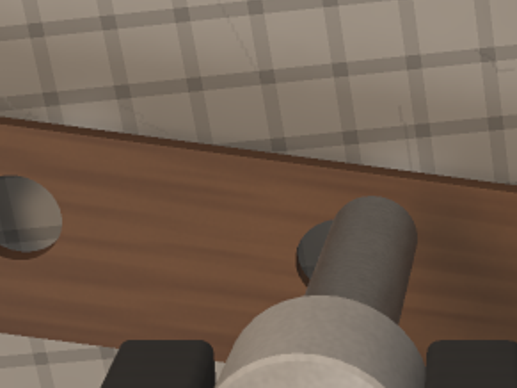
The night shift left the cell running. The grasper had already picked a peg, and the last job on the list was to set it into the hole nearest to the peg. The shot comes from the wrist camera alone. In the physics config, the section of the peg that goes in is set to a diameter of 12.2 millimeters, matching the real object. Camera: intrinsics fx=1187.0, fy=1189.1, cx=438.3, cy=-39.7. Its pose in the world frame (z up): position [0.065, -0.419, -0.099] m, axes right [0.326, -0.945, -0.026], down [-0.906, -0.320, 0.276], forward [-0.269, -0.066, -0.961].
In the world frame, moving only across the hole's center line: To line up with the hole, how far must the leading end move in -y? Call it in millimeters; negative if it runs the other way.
-1.6
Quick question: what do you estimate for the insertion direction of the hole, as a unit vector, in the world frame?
[0.00, 0.00, -1.00]
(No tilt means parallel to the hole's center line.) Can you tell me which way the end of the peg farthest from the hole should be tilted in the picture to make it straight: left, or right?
Right
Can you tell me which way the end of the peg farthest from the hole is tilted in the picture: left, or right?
Left
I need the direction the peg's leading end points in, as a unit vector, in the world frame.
[-0.01, -0.07, -1.00]
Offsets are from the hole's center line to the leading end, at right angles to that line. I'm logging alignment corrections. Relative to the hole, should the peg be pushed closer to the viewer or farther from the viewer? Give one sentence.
It should be pushed farther from the viewer.
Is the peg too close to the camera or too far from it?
Too close
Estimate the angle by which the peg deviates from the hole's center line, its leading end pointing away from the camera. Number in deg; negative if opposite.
1.0
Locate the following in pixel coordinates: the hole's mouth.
x=342, y=261
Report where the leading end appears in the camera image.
x=374, y=236
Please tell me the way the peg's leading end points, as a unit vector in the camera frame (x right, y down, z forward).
[0.09, -0.25, 0.96]
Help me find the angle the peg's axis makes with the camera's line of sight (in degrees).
28.5°
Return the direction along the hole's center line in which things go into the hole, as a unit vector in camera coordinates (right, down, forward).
[0.03, -0.28, 0.96]
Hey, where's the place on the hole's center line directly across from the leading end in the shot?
x=328, y=327
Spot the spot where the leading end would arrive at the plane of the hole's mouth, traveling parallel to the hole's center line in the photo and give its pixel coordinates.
x=383, y=177
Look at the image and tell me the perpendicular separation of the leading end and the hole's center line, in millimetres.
16.1 mm
